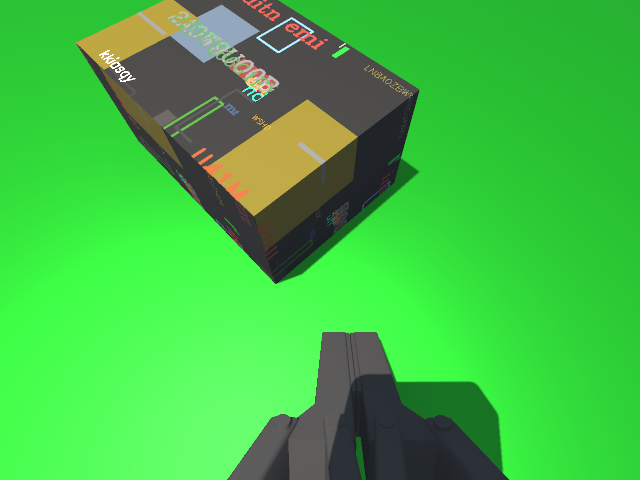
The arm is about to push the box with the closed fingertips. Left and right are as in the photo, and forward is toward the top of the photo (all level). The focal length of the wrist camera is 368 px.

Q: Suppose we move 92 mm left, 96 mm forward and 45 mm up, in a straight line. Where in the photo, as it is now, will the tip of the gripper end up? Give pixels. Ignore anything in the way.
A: (134, 104)

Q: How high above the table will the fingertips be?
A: 55 mm

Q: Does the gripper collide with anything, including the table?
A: Yes
